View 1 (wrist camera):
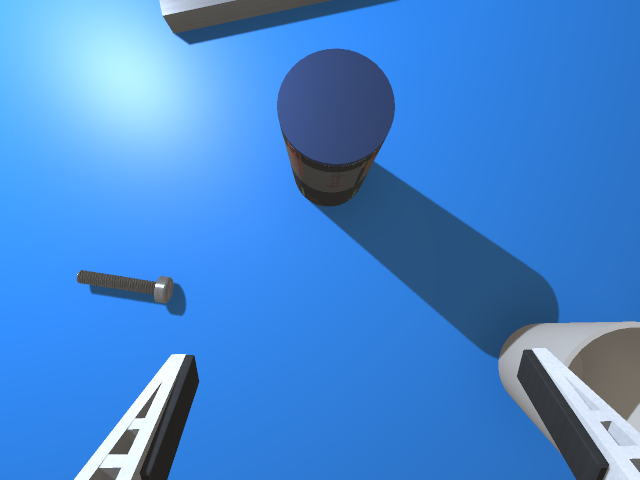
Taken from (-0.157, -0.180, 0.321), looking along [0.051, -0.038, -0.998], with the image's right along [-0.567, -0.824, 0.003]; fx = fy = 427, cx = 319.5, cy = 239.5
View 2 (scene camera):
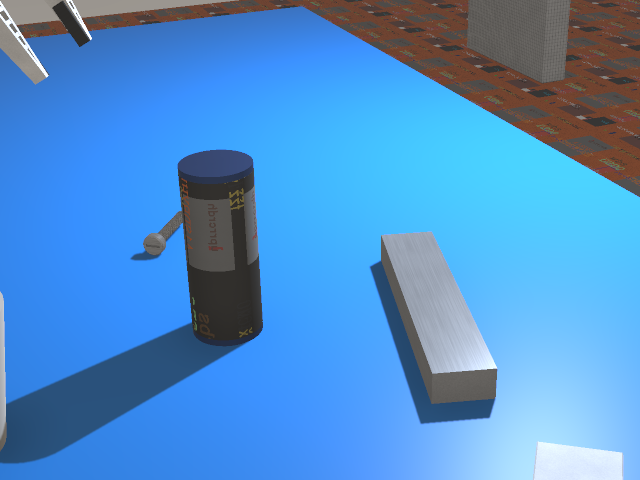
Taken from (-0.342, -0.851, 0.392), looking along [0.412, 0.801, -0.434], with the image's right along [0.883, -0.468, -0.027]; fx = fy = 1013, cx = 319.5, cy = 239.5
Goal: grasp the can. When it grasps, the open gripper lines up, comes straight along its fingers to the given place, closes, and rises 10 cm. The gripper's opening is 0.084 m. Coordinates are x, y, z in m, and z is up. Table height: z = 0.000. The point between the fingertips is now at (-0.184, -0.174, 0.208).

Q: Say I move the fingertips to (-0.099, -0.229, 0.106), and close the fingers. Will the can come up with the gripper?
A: Yes

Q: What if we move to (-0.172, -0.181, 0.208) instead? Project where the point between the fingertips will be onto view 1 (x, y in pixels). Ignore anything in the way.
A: (356, 313)

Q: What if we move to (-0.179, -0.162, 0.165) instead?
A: (312, 346)

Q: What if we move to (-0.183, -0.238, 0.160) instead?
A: (484, 237)

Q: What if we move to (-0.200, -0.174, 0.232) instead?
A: (414, 457)
